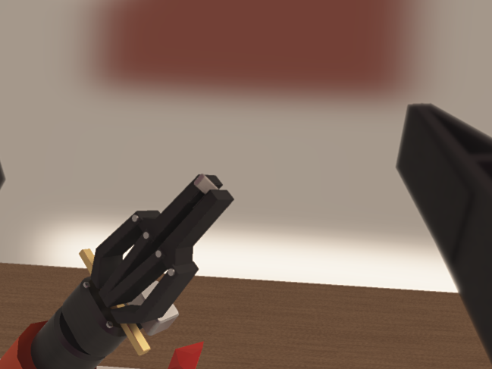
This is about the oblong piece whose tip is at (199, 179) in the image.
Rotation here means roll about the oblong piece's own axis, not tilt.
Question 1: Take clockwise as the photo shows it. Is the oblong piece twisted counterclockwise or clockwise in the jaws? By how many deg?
12° counterclockwise
